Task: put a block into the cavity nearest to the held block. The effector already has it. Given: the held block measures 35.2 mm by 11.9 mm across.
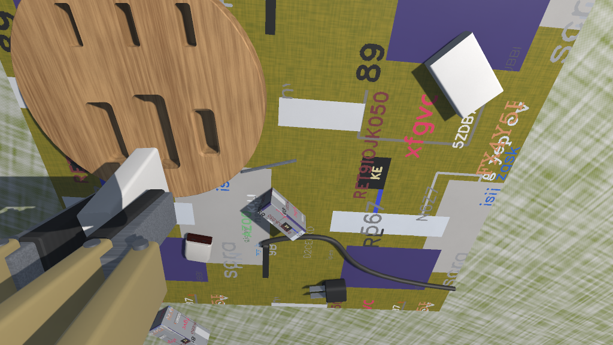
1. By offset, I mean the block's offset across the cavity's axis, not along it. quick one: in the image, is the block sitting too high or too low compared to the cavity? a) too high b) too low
a
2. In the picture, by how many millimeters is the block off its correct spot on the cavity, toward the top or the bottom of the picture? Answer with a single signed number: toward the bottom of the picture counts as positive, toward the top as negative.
-8.8 mm
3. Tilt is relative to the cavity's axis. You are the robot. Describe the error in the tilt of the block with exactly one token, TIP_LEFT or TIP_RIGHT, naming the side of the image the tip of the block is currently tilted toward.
TIP_LEFT
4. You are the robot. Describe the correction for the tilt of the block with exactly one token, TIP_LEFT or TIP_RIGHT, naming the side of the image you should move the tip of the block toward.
TIP_RIGHT
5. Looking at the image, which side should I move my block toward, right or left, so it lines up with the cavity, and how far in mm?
Right, 6.6 mm
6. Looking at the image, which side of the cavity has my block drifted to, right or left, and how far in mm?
Left, 6.6 mm
